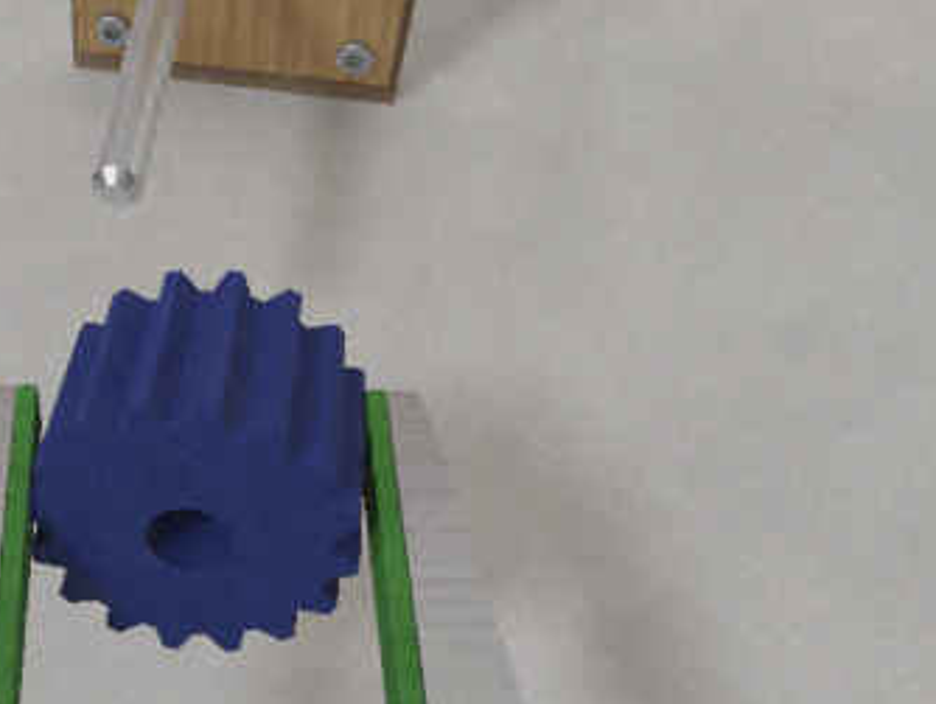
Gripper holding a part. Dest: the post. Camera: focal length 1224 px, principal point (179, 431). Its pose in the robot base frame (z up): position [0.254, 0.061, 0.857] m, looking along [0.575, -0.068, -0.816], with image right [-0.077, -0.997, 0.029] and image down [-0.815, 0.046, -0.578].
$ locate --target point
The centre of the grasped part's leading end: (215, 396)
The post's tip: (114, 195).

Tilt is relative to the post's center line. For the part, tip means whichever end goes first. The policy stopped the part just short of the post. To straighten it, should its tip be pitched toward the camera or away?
Its tip should be pitched toward the camera.
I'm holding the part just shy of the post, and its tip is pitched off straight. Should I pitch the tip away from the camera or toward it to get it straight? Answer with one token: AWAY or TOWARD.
TOWARD
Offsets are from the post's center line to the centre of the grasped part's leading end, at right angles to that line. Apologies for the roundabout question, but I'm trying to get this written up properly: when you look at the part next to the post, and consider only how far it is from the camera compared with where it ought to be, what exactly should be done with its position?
Move it farther from the camera
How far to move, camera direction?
6.4 mm away from the camera.
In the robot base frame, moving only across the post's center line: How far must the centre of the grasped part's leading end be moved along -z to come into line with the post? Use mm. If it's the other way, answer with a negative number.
+4.9
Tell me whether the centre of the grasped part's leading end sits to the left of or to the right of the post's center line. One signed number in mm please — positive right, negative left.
+11.9
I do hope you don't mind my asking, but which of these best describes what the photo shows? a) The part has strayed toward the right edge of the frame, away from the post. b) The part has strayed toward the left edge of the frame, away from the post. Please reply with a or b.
a
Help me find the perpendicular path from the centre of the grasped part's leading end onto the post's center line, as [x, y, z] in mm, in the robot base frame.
[2.8, 12.3, -4.9]
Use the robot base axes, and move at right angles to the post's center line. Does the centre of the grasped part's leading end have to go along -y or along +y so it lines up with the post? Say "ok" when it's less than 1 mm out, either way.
+y
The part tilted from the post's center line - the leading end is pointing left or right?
Right
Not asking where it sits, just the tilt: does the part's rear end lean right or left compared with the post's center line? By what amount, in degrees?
Left, 2°
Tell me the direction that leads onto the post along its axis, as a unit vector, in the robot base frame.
[0.98, -0.22, 0.00]
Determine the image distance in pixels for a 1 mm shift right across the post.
10.7
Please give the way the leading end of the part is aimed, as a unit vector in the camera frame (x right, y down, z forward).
[0.14, -0.64, 0.75]
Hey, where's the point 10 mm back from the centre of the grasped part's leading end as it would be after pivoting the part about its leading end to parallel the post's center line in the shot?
(198, 503)
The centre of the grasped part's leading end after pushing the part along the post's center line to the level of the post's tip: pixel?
(251, 172)
